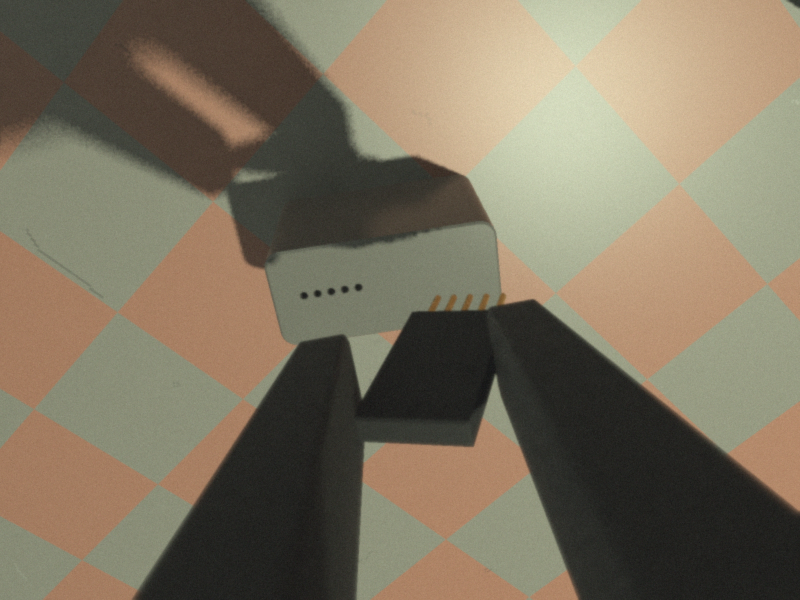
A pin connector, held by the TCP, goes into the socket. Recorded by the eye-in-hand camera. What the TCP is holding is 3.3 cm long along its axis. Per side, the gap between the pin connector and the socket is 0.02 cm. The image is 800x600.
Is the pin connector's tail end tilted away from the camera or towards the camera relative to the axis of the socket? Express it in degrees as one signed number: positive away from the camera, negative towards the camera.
1
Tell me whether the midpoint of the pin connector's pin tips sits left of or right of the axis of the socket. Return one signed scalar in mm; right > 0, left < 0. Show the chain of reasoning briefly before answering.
Tip at (470, 296), socket at (331, 291)
Gap along the axis ≈ 20.3 mm
Pushed straight in, it lands at (453, 247)
Its miss has a component of 126.4 px right
Scale that way ≈ 5.49 px/mm
Offset = 126.4 / 5.49 = 23.0 mm
Answer: 23.0
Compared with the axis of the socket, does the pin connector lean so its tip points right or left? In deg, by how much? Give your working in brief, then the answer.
Tip at (470, 296)
30 mm back along its center line: (418, 415)
If it were straight, that would be at (508, 412)
The difference has a component of 88.4 px left
At about 8.75 px/mm, that's 88.4 / 8.75 = 10.1 mm
Its tail end leans asin(10.1 / 30) = 20° that way, so its tip points right
Answer: Right, 20°
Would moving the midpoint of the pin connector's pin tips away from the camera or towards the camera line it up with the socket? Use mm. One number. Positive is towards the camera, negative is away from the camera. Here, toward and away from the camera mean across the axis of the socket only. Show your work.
Tip at (470, 296), socket at (331, 291)
Gap along the axis ≈ 20.3 mm
Pushed straight in, it lands at (453, 247)
Its miss has a component of 31.4 px towards the camera
Scale that way ≈ 5.04 px/mm
Offset = 31.4 / 5.04 = 6.2 mm
Answer: -6.2
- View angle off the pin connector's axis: 30°
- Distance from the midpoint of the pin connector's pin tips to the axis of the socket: 23.8 mm
